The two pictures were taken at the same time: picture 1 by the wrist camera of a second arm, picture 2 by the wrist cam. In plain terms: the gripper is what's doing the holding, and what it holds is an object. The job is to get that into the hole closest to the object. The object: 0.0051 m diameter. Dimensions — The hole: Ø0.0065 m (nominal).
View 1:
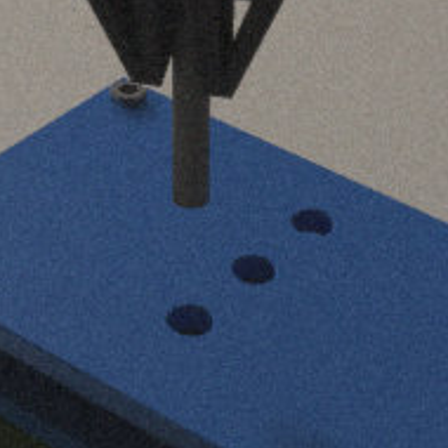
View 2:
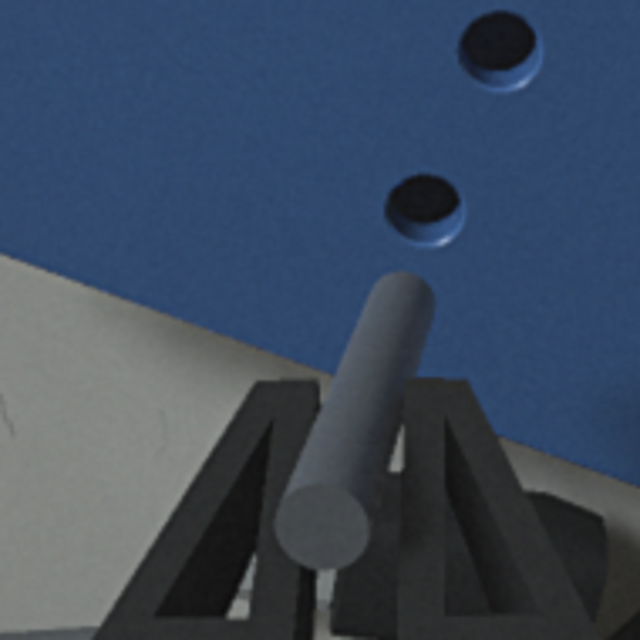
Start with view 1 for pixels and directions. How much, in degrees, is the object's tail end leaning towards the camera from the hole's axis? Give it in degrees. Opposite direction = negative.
-10
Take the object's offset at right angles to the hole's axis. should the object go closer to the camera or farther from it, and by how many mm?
closer to the camera, 1.7 mm
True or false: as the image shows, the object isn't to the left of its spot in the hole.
False
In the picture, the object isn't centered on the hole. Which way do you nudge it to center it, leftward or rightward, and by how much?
Rightward, 1.2 mm
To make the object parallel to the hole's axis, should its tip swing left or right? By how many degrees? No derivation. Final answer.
4° left
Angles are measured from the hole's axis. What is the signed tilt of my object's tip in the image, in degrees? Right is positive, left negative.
4°
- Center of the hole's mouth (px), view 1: (190, 320)
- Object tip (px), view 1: (190, 200)
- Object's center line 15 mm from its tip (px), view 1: (191, 94)
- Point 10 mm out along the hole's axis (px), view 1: (195, 264)
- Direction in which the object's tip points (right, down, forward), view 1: [0.01, 0.84, 0.55]
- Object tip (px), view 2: (402, 303)
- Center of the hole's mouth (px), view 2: (425, 211)
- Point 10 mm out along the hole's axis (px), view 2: (424, 264)
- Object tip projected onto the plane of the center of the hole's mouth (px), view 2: (407, 195)
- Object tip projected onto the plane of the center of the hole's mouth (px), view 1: (183, 311)
